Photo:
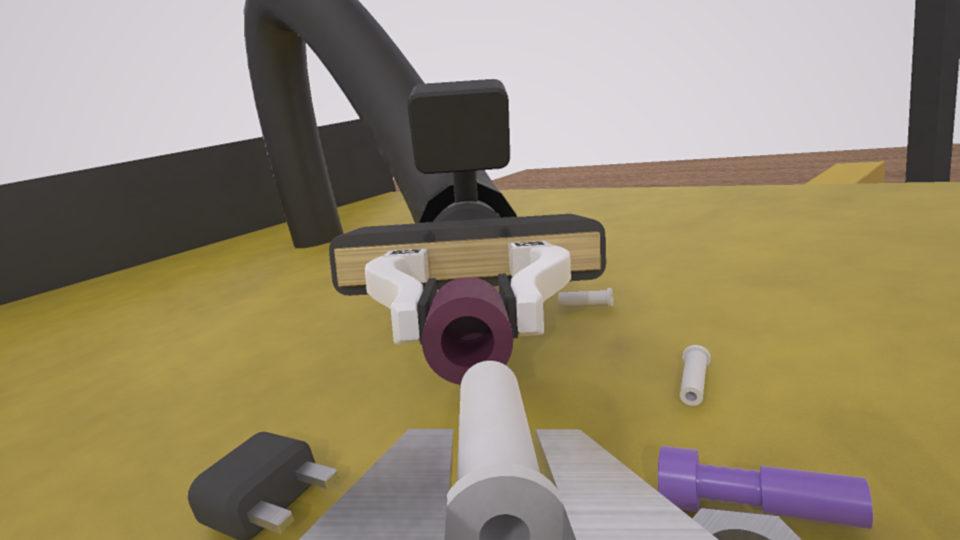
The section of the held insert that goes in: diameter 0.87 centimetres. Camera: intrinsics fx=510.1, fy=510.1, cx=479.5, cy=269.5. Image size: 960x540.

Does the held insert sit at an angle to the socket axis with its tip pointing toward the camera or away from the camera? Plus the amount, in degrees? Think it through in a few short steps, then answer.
If it were straight, the held insert would be seen about 22° from end-on
It's seen about 23° from end-on
Its back end leans 23 - 22 = 1° away from the camera, so its tip points toward the camera
Answer: toward, 1°
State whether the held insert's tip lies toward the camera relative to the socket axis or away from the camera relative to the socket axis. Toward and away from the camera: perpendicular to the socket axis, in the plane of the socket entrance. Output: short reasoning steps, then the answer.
Tip at (489, 388), socket at (467, 341)
Gap along the axis ≈ 28.1 mm
Pushed straight in, it lands at (484, 335)
Its miss has a component of 6.0 px toward the camera
Scale that way ≈ 4.7 px/mm
Offset = 6.0 / 4.7 = 1.3 mm
Answer: toward
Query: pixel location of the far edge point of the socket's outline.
(468, 367)
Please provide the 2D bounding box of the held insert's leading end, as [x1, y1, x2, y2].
[460, 361, 518, 415]
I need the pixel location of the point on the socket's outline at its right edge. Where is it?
(494, 340)
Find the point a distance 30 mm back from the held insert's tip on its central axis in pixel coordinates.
(502, 515)
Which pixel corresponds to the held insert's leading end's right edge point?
(518, 387)
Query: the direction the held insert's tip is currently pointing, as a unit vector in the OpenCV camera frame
[-0.02, -0.16, 0.99]
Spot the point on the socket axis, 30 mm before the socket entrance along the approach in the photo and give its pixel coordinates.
(466, 402)
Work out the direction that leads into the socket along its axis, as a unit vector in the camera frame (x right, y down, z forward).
[-0.02, -0.16, 0.99]
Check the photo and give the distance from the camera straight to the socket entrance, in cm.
10.6 cm
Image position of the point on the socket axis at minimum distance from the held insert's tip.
(466, 397)
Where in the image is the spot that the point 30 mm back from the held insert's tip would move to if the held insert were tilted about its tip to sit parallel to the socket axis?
(501, 514)
